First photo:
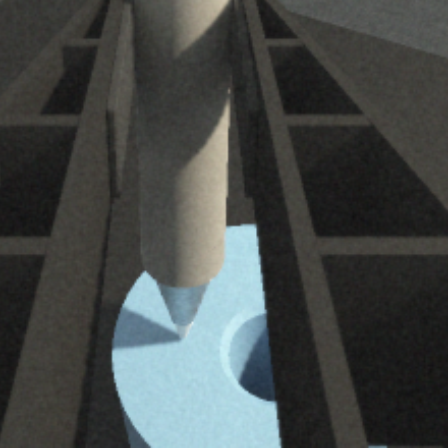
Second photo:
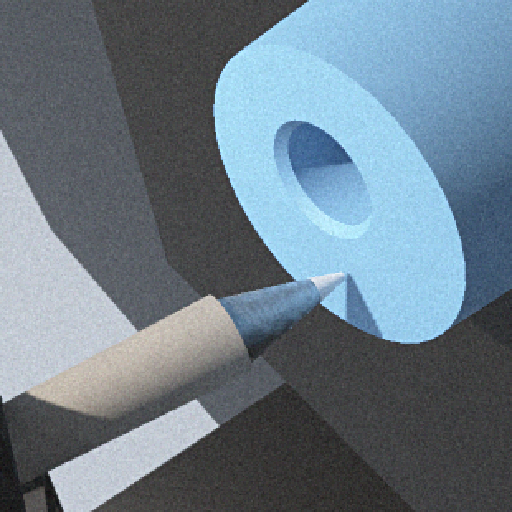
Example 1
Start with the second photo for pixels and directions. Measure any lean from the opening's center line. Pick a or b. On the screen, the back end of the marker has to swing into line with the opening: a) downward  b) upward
a

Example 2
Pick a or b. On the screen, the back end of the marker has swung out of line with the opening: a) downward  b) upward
b

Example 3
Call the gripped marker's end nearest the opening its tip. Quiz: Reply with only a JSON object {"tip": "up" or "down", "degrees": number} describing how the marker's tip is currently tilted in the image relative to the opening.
{"tip": "down", "degrees": 7}

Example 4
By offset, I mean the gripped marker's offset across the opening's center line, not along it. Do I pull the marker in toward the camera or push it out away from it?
Pull it in toward the camera, 11.9 mm.

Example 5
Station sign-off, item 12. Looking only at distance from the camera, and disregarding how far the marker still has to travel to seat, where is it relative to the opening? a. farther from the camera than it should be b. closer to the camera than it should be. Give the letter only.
a

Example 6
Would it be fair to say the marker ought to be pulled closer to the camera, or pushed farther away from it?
pulled

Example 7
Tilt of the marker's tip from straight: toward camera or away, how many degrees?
Toward, 4°

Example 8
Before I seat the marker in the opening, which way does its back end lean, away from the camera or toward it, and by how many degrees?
Away from the camera, by 4 degrees.

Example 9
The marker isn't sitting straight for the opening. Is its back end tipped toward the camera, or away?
Away

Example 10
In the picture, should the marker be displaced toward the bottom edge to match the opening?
No
